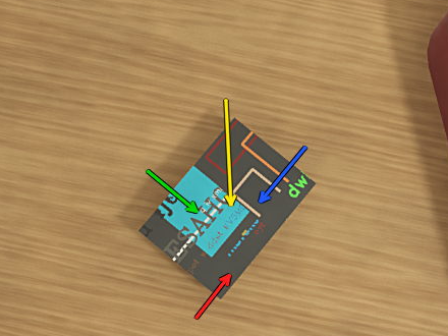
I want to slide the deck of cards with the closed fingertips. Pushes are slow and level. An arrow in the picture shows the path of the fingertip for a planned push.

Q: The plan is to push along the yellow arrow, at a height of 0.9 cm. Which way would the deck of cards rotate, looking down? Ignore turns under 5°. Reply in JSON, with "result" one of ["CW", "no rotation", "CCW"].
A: {"result": "CW"}
